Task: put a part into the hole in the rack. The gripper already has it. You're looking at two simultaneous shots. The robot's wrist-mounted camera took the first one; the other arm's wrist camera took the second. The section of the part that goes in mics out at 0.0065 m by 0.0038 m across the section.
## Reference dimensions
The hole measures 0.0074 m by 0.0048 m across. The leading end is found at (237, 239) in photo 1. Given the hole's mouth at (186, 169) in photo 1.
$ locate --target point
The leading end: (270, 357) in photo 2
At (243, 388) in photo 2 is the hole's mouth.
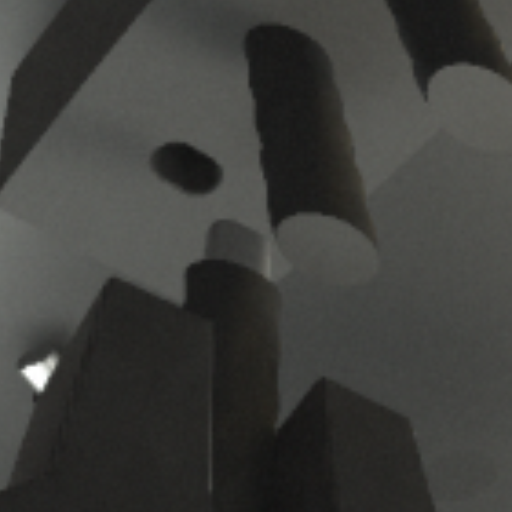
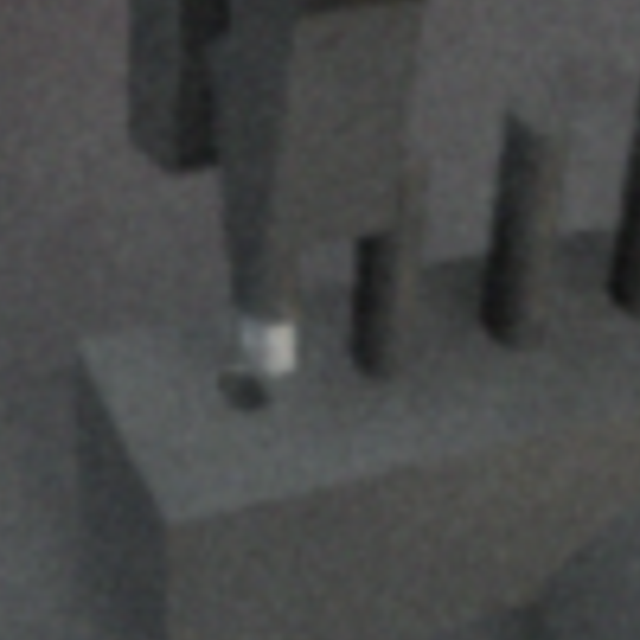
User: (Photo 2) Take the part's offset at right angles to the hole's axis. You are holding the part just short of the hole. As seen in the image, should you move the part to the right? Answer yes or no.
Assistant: No
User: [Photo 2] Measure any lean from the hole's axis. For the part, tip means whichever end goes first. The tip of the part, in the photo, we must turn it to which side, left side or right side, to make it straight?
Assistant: left
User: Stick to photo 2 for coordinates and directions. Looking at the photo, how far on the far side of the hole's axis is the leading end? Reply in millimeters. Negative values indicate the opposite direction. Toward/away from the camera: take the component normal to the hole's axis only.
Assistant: -4.6
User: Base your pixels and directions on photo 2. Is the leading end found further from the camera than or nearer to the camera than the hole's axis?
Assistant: Nearer
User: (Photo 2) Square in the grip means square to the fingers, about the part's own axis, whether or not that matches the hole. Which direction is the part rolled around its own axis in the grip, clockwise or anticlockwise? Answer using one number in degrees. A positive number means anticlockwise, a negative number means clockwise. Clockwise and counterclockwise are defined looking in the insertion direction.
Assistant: -0.2
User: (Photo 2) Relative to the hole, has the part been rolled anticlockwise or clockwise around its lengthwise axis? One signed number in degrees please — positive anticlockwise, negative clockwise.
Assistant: 8.2
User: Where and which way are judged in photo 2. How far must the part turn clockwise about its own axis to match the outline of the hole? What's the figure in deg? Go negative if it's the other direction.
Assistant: 8.2
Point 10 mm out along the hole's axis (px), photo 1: (190, 230)
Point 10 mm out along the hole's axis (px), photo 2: (246, 316)
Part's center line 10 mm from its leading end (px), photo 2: (263, 279)
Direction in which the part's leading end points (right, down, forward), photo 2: [0.15, 0.81, 0.56]
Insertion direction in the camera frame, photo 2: [0.05, 0.79, 0.62]
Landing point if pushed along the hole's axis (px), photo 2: (268, 417)
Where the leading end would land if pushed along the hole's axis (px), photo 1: (232, 188)
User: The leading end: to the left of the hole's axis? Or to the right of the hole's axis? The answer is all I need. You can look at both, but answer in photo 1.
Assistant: Right
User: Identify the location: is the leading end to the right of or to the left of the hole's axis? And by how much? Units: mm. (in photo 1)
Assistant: 4.4 mm right
